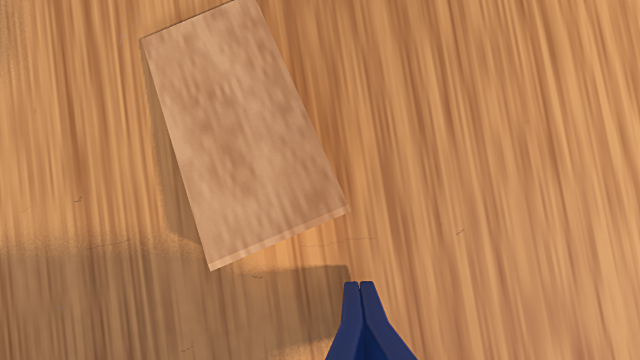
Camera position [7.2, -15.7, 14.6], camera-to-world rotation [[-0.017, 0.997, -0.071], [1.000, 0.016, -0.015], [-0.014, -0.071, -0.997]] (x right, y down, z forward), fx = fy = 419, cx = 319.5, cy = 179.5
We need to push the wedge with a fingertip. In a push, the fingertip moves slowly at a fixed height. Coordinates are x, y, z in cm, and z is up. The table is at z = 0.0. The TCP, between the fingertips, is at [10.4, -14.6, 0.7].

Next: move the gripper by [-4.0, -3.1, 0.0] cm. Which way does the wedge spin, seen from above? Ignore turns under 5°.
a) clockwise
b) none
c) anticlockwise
b

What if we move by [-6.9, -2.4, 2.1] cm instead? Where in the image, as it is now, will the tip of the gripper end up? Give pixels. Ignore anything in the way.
[283, 83]
